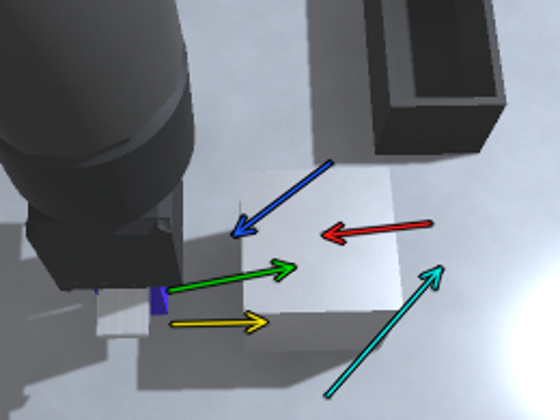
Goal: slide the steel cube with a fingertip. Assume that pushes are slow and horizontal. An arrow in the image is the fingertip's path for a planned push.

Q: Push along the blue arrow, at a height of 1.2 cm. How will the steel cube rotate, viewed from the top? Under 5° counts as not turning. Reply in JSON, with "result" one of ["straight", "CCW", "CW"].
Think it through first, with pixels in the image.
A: The push goes from [330, 162] to [235, 234].
In the image, it goes mostly left.
The center of mass is at [312, 264]. Projected to the push's height, it's at [309, 278].
The push's line passes above the center of mass.
Pushing left, above the center of mass, turns it counterclockwise.
Answer: {"result": "CCW"}
